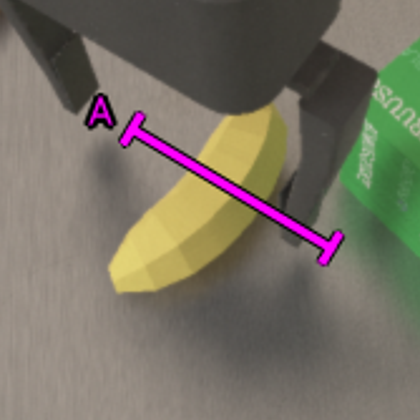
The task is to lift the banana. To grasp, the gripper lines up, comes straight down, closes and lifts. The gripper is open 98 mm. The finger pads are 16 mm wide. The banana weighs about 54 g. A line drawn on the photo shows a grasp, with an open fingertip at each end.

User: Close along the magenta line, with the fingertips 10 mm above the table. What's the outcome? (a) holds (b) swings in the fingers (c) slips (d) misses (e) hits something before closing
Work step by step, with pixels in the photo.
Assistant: Open fingertips: (132, 129) and (330, 248)
Way in: clear.
The fingers overlap it by 19 mm from their tips.
Width at the pads: 34 mm
Once gripped, the pads press on it head-on.
Weight: about 54 g
Center of mass: (211, 195), 11 mm horizontally from the middle of where it's gripped
The pads can hold that.
Answer: a
